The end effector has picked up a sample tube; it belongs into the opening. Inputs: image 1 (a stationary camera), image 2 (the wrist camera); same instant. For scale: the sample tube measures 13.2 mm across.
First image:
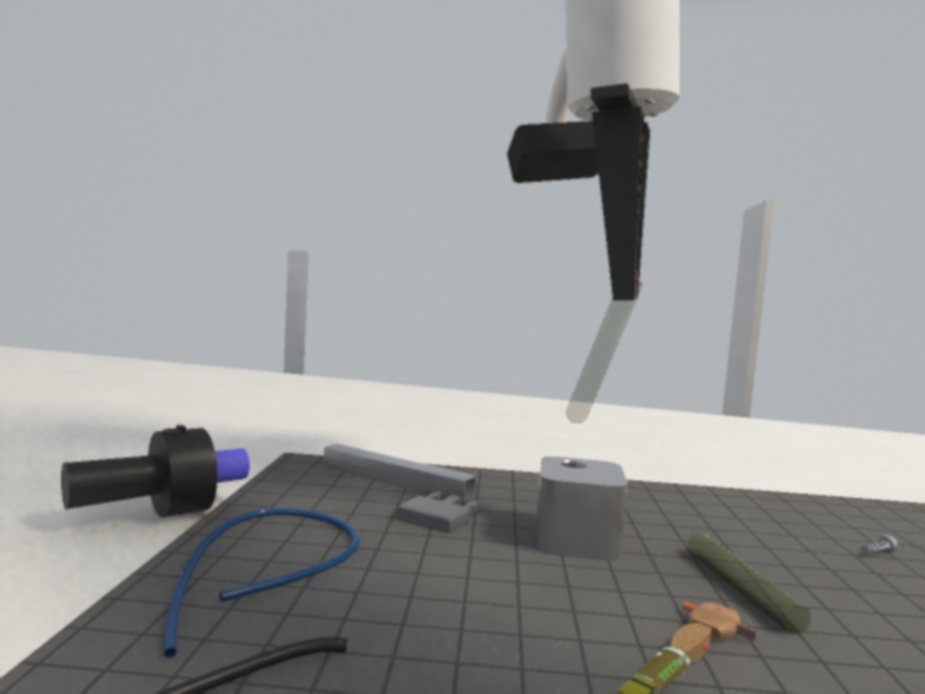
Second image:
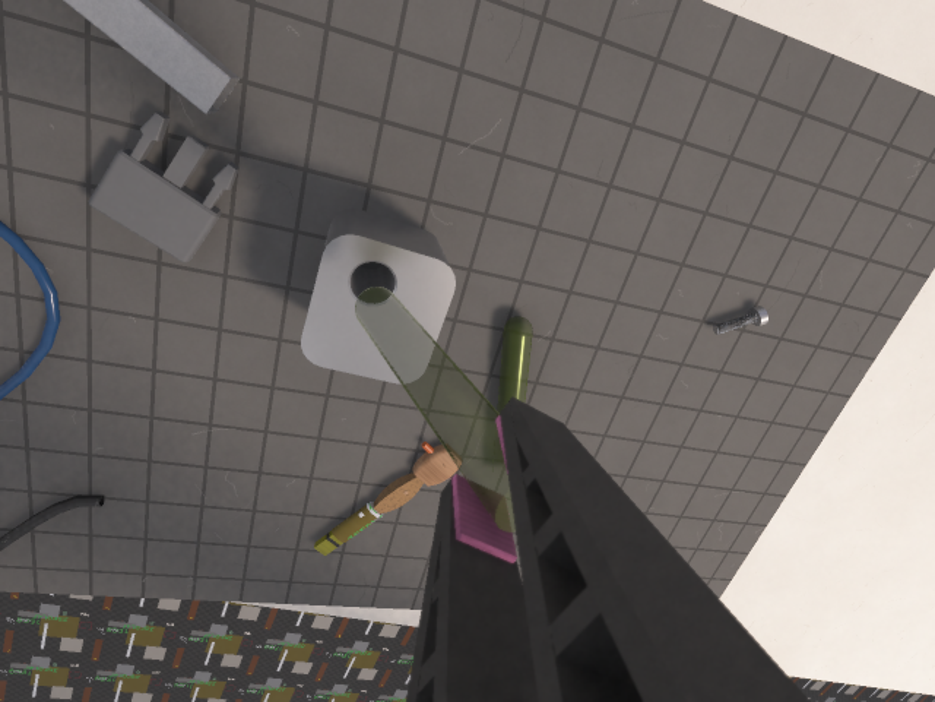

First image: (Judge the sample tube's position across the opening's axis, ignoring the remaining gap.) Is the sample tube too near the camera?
No
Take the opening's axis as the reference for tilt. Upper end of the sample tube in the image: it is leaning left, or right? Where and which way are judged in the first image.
right
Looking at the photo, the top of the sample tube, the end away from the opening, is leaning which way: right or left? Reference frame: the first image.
right
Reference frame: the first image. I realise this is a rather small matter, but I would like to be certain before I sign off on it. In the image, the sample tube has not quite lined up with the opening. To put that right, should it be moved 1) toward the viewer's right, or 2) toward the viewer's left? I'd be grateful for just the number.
1
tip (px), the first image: (573, 422)
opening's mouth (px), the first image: (572, 464)
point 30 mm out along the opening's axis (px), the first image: (577, 413)
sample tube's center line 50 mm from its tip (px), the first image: (605, 343)
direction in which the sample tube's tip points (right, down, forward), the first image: [-0.36, 0.93, 0.11]
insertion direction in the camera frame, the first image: [-0.07, 0.99, 0.11]
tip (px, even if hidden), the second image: (370, 300)
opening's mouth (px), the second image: (372, 283)
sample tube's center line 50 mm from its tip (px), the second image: (437, 385)
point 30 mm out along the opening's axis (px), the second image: (374, 317)
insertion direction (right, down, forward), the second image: [-0.16, -0.43, 0.89]
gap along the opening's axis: 24.0 mm
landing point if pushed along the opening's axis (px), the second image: (370, 275)
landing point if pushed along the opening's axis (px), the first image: (569, 462)
